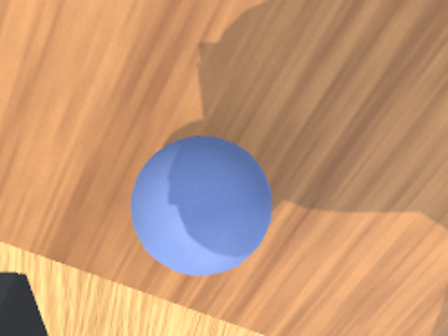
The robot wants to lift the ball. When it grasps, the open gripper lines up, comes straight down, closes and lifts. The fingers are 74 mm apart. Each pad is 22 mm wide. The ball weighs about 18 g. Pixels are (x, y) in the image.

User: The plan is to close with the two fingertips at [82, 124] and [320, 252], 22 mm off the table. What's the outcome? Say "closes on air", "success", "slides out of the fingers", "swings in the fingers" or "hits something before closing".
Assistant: success
